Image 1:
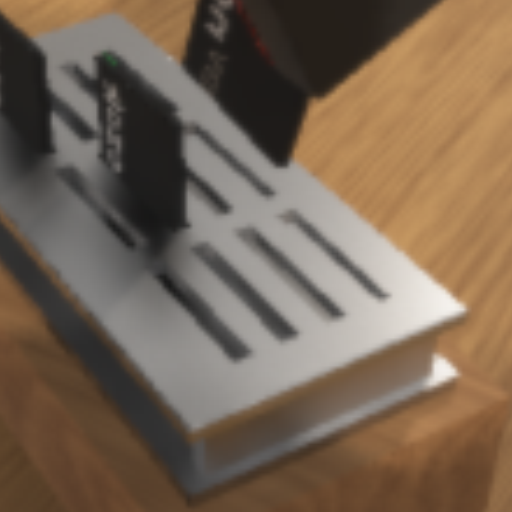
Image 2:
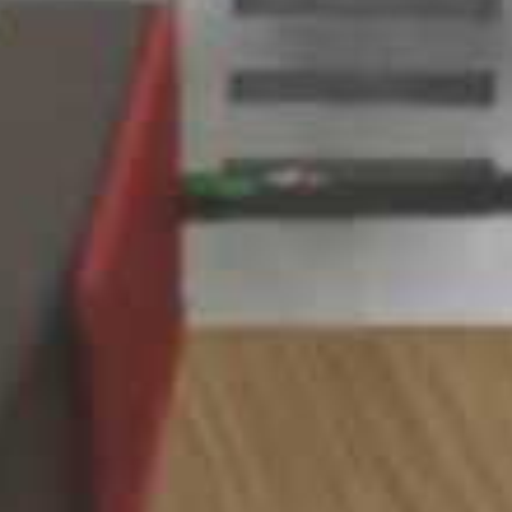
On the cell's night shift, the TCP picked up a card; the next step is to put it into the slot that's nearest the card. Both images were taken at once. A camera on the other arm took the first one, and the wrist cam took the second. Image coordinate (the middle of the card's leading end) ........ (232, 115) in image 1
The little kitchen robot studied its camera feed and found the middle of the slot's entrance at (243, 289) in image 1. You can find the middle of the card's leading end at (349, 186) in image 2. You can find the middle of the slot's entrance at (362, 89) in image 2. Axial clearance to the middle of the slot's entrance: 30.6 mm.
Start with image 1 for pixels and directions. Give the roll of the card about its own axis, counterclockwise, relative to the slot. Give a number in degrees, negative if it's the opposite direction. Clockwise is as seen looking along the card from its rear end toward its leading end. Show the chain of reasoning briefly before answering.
Across its leading end, its midline runs from (225, 116) to (239, 114)
Matched to the slot, that would run from (225, 116) to (239, 114)
So it's rolled about 0°
Answer: 0
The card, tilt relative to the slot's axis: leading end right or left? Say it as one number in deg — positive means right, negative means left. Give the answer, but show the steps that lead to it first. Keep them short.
Leading end at (232, 115)
10 mm back along its center line: (250, 51)
If it were straight, that would be at (231, 49)
The difference has a component of 18.7 px right
At about 7.84 px/mm, that's 18.7 / 7.84 = 2.4 mm
Its rear end leans asin(2.4 / 10) = 14° that way, so its leading end points left
Answer: -14
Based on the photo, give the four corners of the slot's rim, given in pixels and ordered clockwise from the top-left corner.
(189, 248), (207, 241), (301, 334), (281, 342)
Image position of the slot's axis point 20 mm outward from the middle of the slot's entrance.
(243, 176)
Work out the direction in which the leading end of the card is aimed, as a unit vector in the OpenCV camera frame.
[-0.18, 0.69, 0.70]
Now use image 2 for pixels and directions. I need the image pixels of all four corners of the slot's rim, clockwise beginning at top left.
(225, 69), (498, 73), (497, 109), (223, 106)
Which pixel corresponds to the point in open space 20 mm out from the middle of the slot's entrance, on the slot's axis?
(355, 132)
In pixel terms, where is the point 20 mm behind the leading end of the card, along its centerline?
(381, 193)
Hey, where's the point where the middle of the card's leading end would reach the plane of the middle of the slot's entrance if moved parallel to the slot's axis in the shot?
(361, 108)
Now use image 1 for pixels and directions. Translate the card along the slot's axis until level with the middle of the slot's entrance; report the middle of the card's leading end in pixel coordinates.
(232, 293)
